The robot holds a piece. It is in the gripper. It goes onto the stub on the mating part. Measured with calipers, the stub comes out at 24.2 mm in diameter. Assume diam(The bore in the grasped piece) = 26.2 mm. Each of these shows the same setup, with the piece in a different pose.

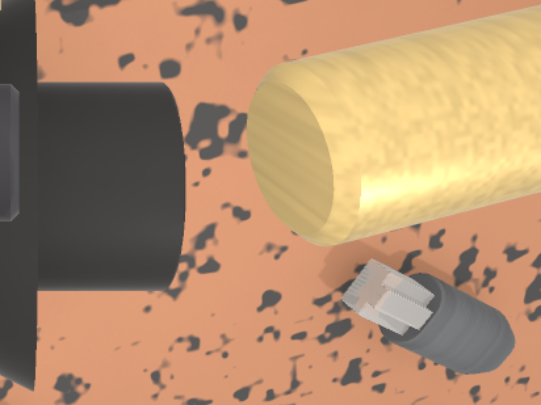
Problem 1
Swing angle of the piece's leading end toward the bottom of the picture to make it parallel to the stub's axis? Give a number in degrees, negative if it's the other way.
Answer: -14

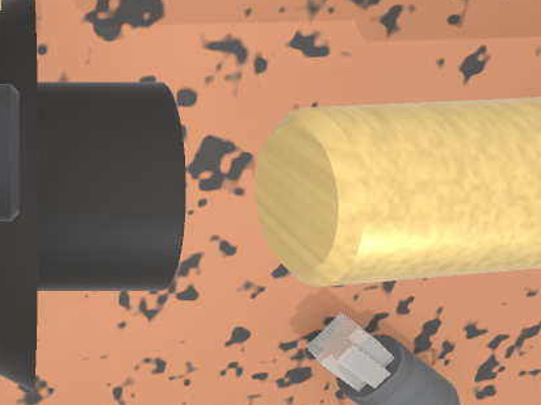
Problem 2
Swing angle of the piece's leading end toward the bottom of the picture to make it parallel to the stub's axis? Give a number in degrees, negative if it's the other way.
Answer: -4

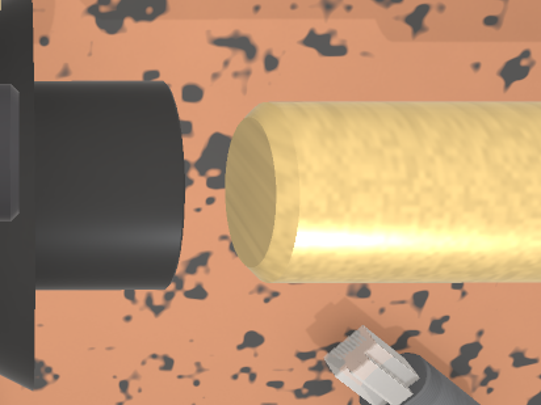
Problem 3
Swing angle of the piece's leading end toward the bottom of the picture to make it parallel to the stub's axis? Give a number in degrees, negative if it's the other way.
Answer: 0
